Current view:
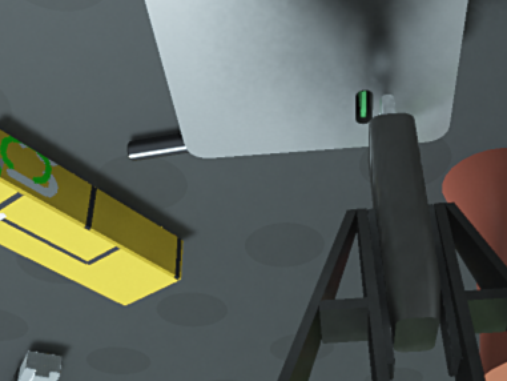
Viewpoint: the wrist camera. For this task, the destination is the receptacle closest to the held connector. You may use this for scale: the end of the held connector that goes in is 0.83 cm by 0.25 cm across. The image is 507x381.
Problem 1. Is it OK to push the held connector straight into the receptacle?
No. Swing the held connector's tail end 2° closer to the camera, pivoting on its tip. Move the held connector 4 mm left and 1 mm farther from the camera. Then guide it straight in.
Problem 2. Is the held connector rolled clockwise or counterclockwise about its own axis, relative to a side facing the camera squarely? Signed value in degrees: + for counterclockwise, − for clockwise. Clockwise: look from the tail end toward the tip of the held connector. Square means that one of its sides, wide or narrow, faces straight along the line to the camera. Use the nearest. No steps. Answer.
-7
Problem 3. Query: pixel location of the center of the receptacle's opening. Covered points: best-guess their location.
[364, 107]
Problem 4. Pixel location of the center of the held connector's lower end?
[386, 109]
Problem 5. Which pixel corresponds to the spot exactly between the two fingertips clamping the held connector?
[399, 217]
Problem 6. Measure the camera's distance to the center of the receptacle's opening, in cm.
14.1 cm
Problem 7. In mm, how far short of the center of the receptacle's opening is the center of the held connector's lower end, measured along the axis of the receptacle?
3 mm
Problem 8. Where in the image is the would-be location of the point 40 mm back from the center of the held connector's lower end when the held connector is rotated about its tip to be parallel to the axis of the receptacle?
[416, 305]
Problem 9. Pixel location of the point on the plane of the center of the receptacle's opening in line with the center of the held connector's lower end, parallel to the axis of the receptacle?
[384, 98]
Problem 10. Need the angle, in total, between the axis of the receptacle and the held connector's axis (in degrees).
2°
